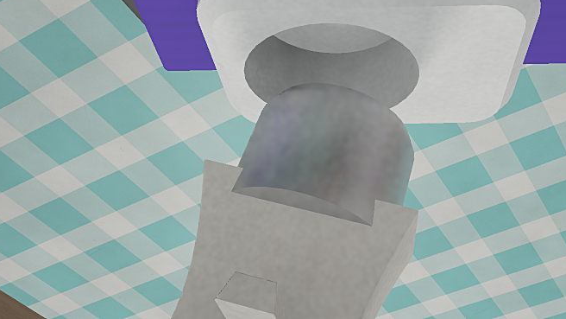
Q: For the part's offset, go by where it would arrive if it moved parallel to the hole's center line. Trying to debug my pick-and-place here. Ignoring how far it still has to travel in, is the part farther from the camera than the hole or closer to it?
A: Farther
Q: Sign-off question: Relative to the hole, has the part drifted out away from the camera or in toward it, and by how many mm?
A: Out away from the camera, 1.5 mm
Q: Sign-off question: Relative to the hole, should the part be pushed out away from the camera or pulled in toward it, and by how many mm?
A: In toward the camera, 1.5 mm
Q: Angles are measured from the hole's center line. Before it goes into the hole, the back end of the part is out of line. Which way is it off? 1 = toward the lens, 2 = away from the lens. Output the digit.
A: 1
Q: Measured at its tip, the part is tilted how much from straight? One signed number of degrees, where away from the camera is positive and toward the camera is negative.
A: +4°
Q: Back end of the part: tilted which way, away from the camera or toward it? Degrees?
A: Toward the camera, 4°
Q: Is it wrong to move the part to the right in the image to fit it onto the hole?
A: Yes
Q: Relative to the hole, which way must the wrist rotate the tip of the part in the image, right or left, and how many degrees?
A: Left, 16 degrees
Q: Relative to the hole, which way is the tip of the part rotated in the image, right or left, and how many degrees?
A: Right, 16 degrees
